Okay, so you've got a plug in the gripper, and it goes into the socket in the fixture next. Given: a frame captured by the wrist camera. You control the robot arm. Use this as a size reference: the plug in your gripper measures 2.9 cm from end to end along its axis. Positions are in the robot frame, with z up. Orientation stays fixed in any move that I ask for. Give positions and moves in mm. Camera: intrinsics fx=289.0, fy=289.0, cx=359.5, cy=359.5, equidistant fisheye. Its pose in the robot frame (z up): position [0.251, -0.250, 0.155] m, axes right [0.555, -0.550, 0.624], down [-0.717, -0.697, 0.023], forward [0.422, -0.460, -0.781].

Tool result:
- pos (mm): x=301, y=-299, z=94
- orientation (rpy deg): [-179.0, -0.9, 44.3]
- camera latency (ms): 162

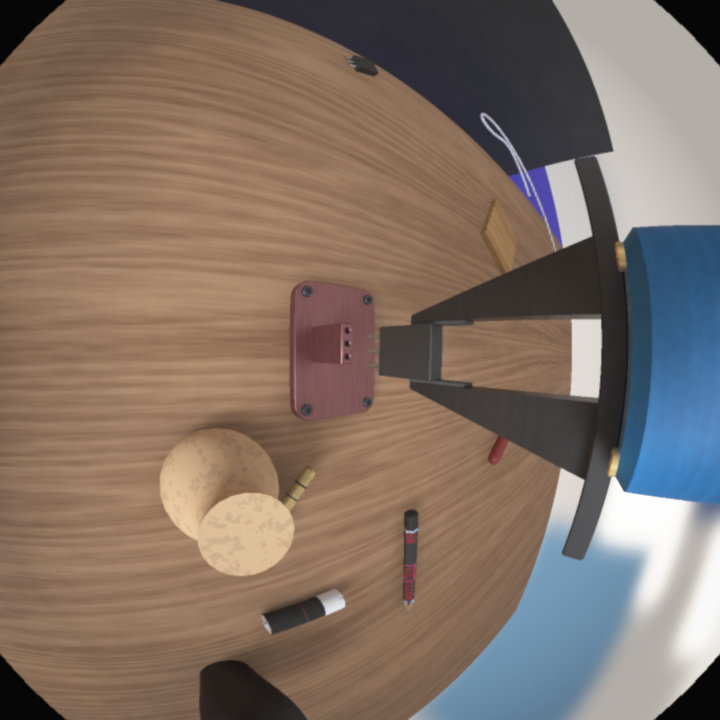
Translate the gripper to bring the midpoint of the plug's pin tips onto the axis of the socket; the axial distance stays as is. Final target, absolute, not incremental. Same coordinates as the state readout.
x=302, y=-296, z=94
